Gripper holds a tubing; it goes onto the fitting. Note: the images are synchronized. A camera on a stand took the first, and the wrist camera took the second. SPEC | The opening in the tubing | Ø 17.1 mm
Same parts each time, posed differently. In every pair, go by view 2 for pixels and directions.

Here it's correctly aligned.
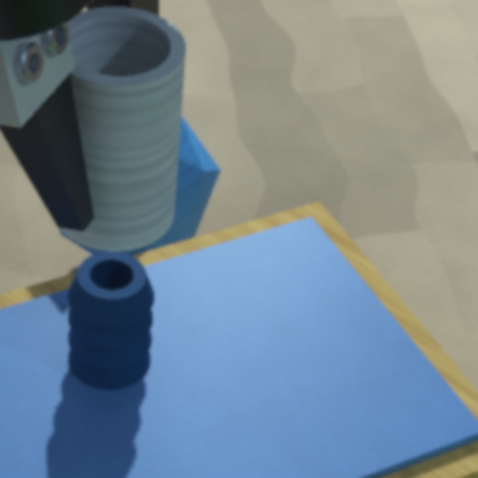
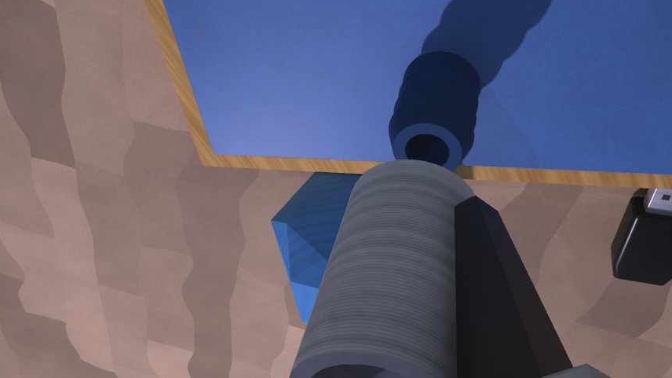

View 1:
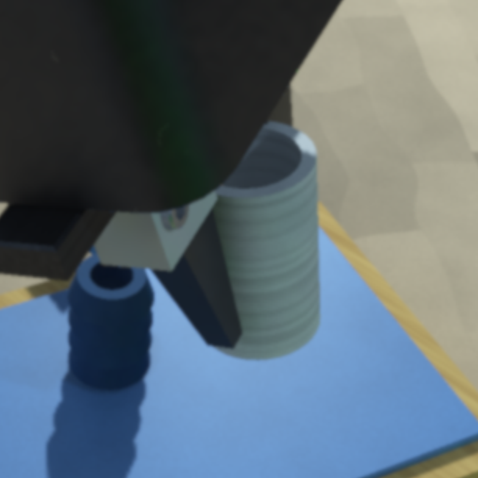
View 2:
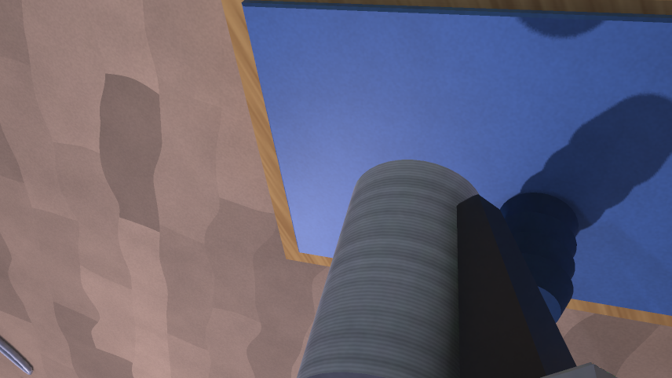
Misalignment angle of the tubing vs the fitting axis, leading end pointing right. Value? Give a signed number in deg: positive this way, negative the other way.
-6.7
